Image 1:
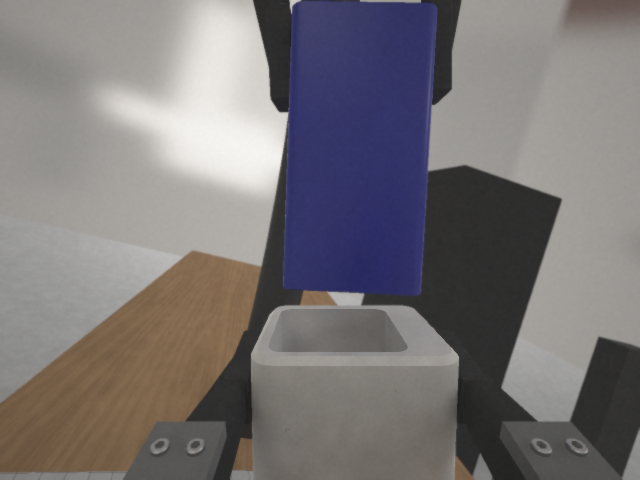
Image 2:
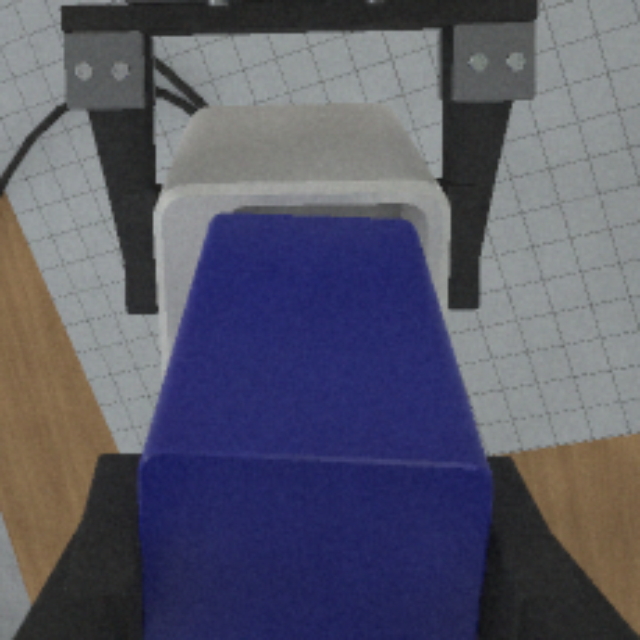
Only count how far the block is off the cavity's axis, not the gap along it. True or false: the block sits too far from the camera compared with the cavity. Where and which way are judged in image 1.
False
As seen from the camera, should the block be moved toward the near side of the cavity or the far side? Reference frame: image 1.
far
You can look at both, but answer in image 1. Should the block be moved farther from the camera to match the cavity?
Yes
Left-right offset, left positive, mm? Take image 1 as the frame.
-4.7 mm
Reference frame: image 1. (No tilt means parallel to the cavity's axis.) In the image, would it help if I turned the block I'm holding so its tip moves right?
Yes
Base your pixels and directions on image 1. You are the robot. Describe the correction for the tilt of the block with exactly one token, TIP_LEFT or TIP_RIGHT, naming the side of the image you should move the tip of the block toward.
TIP_RIGHT
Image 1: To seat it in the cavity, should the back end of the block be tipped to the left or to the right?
left
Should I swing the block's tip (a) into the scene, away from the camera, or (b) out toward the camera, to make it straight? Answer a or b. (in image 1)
a
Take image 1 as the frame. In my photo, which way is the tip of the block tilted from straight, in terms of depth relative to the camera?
Toward the camera
